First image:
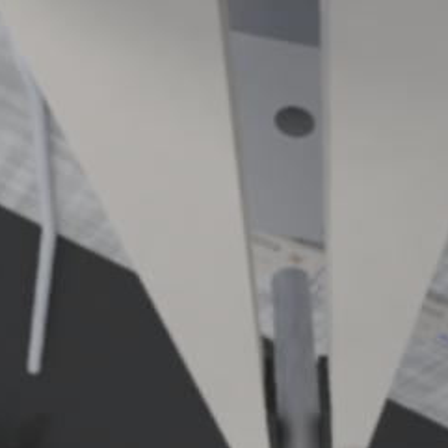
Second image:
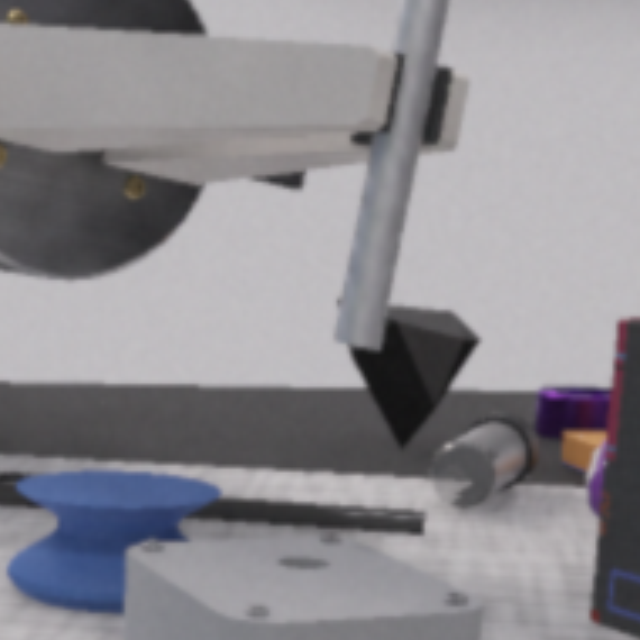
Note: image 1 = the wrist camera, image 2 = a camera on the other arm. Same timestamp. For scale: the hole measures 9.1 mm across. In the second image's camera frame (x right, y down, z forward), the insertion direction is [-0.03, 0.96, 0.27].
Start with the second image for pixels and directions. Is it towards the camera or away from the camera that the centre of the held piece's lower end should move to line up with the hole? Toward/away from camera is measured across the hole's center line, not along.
Away
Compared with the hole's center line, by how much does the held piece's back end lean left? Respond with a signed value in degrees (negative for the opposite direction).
-8.1
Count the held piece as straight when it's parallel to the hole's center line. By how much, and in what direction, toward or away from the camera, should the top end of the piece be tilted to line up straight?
6.4° toward the camera
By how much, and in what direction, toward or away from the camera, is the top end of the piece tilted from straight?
6.4° away from the camera
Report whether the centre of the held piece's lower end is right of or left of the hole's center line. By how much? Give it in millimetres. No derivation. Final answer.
Right, 6.9 mm
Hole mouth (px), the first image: x=294, y=122
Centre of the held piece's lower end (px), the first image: x=290, y=279
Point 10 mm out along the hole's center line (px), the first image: x=288, y=155
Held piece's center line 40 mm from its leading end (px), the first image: x=300, y=444
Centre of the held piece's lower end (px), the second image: x=356, y=345
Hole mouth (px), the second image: x=303, y=563
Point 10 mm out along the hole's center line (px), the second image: x=306, y=506
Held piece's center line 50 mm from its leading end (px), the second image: x=417, y=38
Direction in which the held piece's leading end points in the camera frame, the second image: [-0.18, 0.97, 0.17]
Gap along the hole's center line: 38.1 mm
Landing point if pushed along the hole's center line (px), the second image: x=343, y=569
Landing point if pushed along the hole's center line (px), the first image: x=312, y=146
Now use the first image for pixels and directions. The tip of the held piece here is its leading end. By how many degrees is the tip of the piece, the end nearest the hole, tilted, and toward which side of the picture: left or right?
10.0° to the left
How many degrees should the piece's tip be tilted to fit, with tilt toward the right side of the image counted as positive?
10.0°
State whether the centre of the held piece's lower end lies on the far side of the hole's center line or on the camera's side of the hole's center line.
Far side
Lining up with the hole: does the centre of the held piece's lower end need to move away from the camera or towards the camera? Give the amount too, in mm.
Towards, 6.1 mm
